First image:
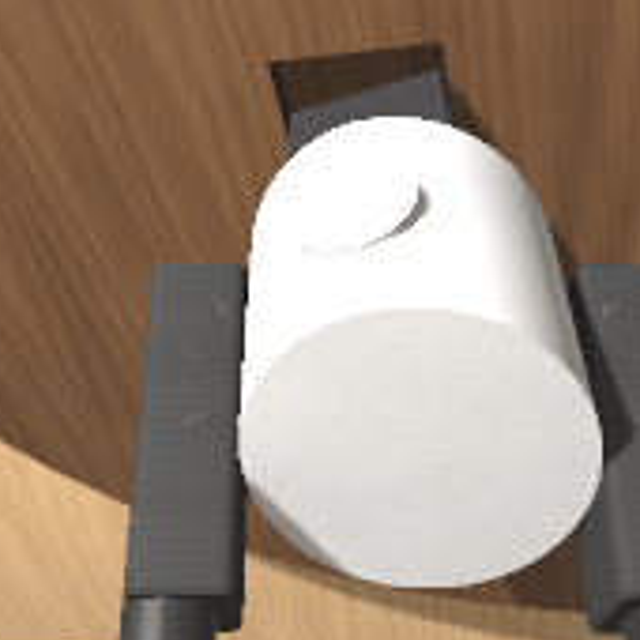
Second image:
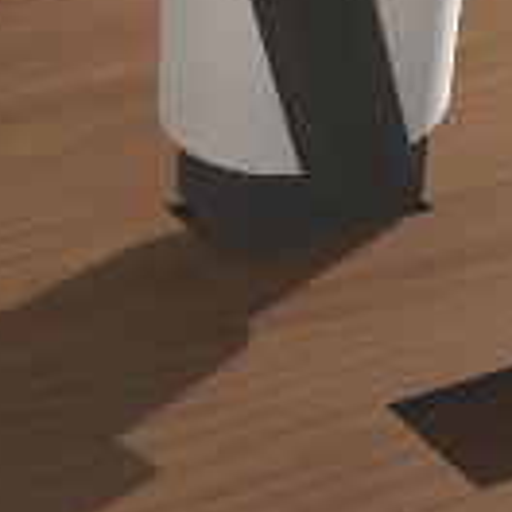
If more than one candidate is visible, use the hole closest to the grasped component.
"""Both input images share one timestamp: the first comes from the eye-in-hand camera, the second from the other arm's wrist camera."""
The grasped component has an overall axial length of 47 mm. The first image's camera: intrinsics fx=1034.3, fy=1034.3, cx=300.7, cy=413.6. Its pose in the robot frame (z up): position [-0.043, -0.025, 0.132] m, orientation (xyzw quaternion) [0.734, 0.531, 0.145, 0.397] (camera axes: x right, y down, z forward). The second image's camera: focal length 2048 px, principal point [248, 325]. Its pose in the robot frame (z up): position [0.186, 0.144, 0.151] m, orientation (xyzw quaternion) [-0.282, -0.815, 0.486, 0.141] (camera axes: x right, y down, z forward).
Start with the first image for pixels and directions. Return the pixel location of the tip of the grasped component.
[395, 187]
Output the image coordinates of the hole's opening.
[377, 170]
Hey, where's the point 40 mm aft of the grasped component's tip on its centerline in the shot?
[416, 416]
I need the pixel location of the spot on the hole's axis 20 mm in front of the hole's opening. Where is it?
[349, 270]
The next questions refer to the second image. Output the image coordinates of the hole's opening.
[298, 207]
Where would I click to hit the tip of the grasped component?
[299, 202]
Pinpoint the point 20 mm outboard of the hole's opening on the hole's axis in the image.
[294, 79]
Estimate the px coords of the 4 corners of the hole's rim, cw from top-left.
[164, 206], [362, 156], [435, 209], [229, 264]
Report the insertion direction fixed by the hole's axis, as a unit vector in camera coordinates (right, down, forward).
[0.04, 0.87, 0.49]
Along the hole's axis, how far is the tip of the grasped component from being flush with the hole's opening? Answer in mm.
2.3 mm
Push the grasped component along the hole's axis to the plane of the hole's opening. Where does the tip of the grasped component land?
[299, 216]
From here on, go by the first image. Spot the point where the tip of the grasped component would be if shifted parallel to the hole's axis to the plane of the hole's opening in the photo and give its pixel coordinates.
[398, 176]
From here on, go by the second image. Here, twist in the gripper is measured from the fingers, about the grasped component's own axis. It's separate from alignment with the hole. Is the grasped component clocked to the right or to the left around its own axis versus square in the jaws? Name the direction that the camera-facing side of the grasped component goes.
right
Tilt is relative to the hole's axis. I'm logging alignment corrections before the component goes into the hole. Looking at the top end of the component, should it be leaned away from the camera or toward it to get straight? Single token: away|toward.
away
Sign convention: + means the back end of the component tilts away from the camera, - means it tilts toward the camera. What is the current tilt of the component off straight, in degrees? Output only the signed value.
-11
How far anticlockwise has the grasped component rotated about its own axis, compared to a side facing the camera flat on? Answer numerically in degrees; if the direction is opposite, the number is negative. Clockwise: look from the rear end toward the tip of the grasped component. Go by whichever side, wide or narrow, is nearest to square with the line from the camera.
35
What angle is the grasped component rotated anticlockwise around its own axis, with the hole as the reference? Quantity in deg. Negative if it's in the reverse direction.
6
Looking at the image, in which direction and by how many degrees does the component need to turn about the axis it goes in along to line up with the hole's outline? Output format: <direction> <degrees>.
clockwise 6
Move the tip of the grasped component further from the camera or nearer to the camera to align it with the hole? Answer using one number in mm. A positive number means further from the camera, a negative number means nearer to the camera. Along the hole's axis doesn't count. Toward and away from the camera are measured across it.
2.9
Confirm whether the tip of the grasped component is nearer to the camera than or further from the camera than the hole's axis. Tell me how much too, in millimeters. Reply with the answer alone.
nearer, 2.9 mm
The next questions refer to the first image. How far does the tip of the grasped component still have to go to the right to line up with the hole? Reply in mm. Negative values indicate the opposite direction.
-2.9
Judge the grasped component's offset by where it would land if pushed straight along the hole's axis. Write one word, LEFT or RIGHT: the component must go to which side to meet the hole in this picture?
LEFT
